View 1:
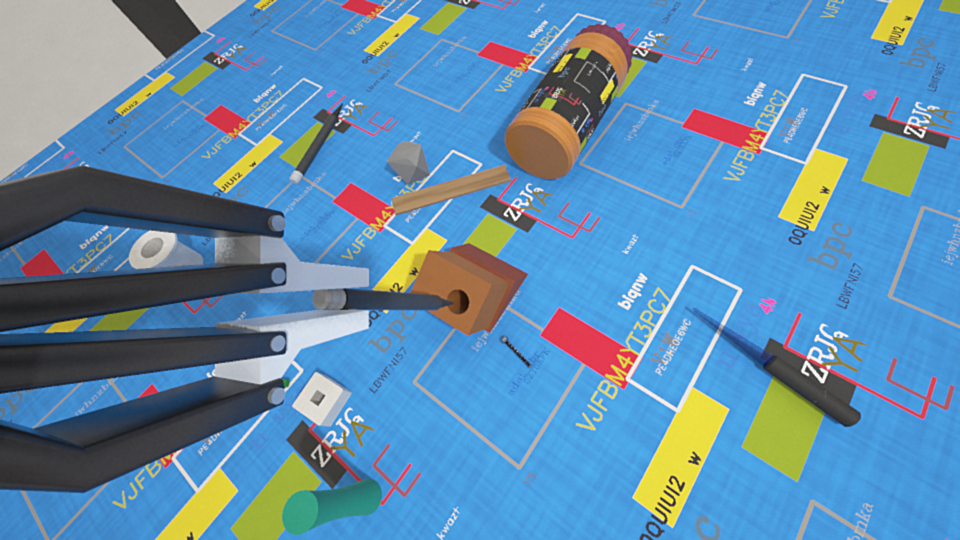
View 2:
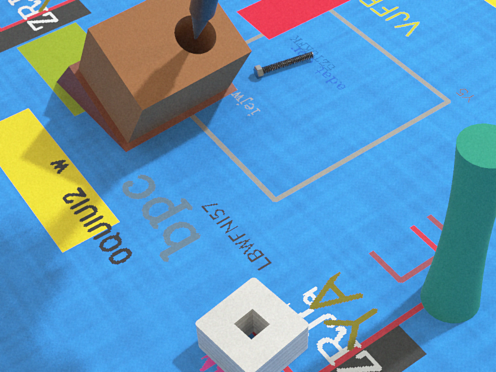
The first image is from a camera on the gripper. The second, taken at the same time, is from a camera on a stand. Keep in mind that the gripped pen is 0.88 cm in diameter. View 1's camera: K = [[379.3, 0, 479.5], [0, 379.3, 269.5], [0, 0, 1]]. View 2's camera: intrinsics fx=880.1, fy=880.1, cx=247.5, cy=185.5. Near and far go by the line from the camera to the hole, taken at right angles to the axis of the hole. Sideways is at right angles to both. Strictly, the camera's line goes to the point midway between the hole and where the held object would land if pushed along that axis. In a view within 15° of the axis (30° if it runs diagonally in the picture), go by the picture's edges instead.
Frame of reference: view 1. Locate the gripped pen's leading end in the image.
(453, 303)

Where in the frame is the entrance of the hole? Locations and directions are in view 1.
(457, 301)

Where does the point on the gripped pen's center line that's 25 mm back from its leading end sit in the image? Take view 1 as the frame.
(430, 302)

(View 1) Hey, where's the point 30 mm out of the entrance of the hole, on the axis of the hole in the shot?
(432, 306)

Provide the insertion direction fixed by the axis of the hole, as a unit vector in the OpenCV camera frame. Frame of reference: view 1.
[0.39, 0.00, 0.92]

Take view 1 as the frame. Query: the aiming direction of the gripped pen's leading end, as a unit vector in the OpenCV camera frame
[0.44, 0.10, 0.89]

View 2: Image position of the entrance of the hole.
(195, 34)

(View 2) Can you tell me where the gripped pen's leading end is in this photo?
(195, 38)

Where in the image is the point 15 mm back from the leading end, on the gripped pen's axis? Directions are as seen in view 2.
(200, 17)

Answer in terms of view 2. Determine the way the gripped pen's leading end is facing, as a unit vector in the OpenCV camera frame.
[-0.17, 0.31, 0.94]

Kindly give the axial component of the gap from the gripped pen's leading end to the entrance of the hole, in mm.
1.4

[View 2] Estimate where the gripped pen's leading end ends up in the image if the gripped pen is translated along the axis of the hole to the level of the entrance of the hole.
(194, 40)

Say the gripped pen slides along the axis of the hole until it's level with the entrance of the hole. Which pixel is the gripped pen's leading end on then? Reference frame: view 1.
(454, 303)

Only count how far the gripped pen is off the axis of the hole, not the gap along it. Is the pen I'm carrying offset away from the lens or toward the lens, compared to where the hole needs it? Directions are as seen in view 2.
It's offset toward the lens.

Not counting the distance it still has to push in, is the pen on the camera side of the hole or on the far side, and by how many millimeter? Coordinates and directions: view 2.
On the camera side, 2.2 mm.

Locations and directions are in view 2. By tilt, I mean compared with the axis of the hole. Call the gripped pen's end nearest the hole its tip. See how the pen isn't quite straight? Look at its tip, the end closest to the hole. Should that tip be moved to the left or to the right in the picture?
Left

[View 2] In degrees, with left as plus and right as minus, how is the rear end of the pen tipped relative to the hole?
+6.0°

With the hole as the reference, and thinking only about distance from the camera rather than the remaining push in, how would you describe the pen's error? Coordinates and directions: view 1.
Further from the camera than the target

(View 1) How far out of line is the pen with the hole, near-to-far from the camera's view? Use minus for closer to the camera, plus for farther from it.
+2.3 mm

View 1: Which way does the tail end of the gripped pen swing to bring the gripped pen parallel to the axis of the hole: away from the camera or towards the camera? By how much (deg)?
1.8° towards
